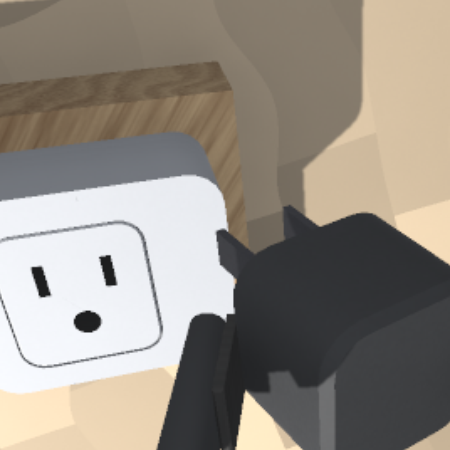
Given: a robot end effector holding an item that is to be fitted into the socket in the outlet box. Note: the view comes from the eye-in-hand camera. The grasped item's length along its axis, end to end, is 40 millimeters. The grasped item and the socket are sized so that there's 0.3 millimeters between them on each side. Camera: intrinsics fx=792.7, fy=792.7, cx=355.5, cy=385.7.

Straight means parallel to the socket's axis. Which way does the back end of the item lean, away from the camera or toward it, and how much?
Away from the camera, 2 degrees.

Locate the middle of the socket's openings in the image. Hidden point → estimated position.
x=81, y=298

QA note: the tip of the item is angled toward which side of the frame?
Left

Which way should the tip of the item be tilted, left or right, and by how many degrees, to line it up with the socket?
Right, 19 degrees

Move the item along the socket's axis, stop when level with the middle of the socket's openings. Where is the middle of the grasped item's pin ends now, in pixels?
x=229, y=193

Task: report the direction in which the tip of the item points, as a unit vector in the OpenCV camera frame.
[-0.60, -0.54, 0.59]

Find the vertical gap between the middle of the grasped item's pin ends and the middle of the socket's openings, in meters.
0.024

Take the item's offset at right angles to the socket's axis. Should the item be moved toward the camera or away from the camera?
away from the camera

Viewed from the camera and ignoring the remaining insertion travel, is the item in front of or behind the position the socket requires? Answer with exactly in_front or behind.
in_front

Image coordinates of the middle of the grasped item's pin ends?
x=256, y=259

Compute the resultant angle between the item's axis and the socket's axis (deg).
19
